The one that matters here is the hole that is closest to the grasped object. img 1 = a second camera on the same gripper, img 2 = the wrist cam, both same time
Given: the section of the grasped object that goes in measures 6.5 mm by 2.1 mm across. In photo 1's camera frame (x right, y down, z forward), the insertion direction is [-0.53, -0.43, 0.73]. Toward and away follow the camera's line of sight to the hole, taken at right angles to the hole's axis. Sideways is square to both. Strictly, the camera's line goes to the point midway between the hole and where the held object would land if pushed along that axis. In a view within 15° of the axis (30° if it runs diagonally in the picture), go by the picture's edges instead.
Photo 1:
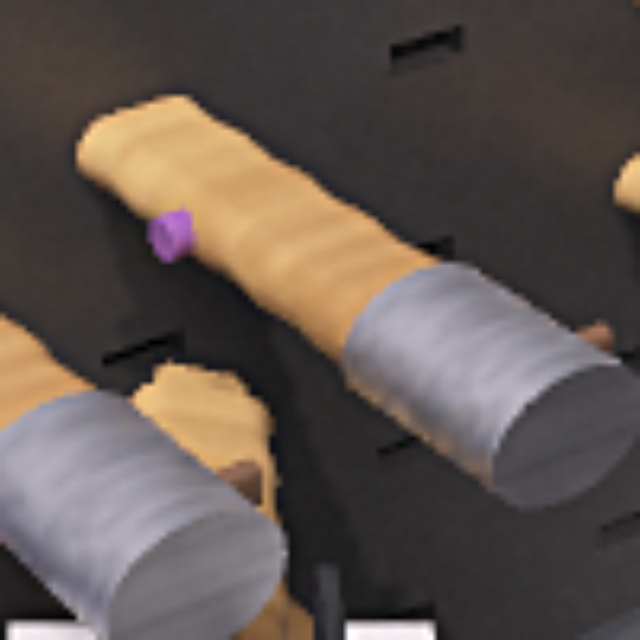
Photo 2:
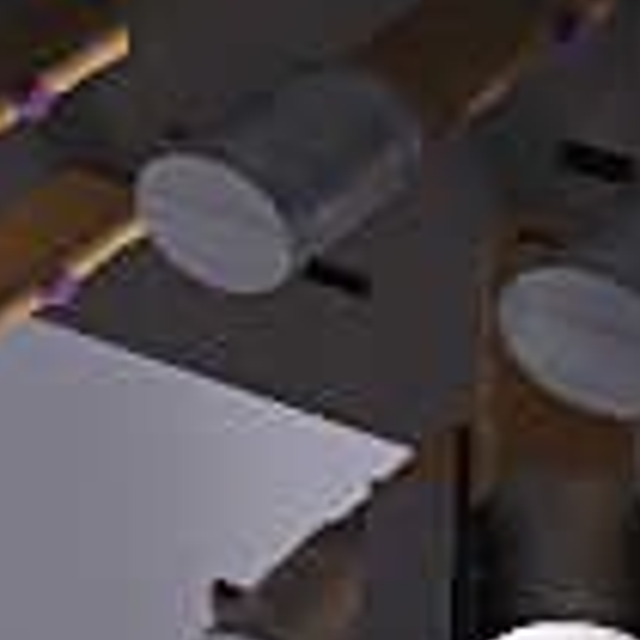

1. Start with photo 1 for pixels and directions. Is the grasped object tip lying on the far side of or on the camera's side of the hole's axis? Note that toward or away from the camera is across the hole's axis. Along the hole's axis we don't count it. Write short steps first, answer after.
Photo 1: tip at x=197, y=377, hole at x=145, y=357
Photo 2: tip at x=548, y=217, hole at x=595, y=162
Let g be the gap along the axis, d the offset away from photo 1's camera, and s the offset downward in photo 1
s ≈ -1.2 mm
In photo 1 it looks 3.8 mm out along the axis: 0.69 g + 0.72 d = 3.8
In photo 2 it looks 0.8 mm across the axis (down is positive): -0.99 d + 0.13 s = 0.8
Solving: g = 6.5 mm, d = -1.0 mm
Final answer: camera's side

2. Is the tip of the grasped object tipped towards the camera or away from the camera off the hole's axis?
away

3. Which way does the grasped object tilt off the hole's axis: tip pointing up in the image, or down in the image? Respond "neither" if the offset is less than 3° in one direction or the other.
up

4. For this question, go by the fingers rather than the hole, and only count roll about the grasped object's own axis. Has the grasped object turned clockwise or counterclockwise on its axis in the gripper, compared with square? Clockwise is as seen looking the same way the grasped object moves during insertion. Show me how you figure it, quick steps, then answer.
Across its tip, its midline runs from x=165, y=371 to x=229, y=384
Square in the fingers, that would run from x=164, y=377 to x=230, y=377
So it's rolled about 13° clockwise
Final answer: clockwise

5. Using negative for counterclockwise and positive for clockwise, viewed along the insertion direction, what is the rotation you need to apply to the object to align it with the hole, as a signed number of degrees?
-15°

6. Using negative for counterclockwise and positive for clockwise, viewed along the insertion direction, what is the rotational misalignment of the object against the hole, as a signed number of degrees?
+15°

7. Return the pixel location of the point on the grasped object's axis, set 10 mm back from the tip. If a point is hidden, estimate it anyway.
x=201, y=455

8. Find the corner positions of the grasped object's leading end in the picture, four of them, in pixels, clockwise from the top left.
x=167, y=362, x=232, y=375, x=226, y=392, x=162, y=380

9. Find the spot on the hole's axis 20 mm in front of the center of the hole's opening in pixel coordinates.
x=303, y=485

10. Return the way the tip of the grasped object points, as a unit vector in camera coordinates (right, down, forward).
[0.00, -0.51, 0.86]

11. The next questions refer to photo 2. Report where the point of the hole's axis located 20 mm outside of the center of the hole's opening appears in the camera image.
x=454, y=283

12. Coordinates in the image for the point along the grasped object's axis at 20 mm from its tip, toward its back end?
x=556, y=370

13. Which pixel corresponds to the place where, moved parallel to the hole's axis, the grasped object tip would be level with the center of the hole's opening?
x=592, y=179

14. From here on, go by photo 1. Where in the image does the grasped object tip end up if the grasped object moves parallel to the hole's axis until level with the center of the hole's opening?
x=147, y=338

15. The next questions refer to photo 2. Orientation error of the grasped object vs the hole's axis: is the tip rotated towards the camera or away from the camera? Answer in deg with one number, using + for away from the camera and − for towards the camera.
22

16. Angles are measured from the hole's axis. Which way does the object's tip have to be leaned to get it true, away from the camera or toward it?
Toward

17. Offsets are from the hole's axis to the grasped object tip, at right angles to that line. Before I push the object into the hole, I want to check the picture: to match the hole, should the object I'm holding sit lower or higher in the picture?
higher

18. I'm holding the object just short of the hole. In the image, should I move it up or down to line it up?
up
